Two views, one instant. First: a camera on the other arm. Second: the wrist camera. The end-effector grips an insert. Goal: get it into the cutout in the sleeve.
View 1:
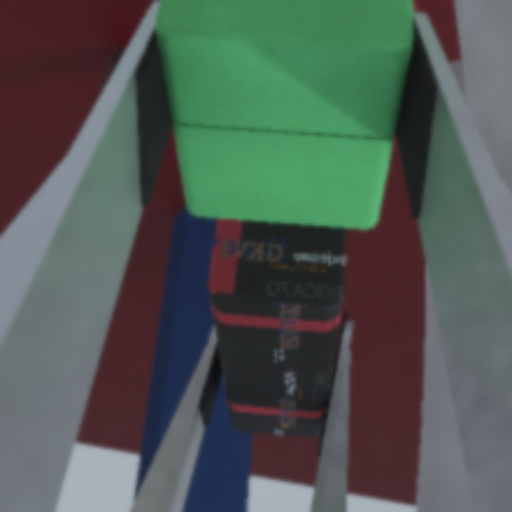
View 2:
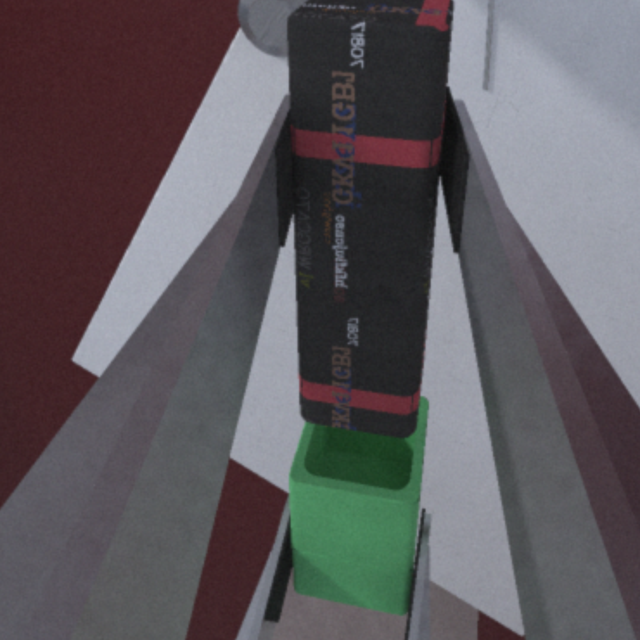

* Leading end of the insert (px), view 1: (280, 238)
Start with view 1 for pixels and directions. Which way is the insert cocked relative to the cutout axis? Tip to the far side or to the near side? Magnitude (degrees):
0 degrees
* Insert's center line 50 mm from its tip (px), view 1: (280, 324)
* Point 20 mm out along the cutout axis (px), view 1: (287, 193)
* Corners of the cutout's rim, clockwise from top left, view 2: (325, 387), (419, 402), (408, 492), (300, 473)
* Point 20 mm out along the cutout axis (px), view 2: (365, 386)
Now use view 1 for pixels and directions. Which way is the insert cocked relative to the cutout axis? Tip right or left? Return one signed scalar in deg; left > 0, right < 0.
0
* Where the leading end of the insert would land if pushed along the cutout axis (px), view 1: (280, 172)
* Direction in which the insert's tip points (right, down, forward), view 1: [0.00, -0.63, -0.78]
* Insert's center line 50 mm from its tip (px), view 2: (369, 229)
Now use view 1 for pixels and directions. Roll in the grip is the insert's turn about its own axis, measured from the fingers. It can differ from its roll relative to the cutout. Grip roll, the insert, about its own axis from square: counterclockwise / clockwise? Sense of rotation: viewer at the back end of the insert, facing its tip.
Clockwise
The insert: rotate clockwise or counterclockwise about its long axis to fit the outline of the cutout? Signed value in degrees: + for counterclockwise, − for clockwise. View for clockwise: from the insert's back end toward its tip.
0
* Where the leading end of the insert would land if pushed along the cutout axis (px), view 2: (362, 457)
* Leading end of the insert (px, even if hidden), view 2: (365, 386)
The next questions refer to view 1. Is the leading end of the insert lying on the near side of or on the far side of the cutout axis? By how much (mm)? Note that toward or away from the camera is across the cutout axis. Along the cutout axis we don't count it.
Near side, 7.0 mm
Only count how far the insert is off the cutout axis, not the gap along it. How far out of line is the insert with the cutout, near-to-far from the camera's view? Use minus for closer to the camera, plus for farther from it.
-7.0 mm
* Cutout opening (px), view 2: (363, 435)
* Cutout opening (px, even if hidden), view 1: (288, 143)
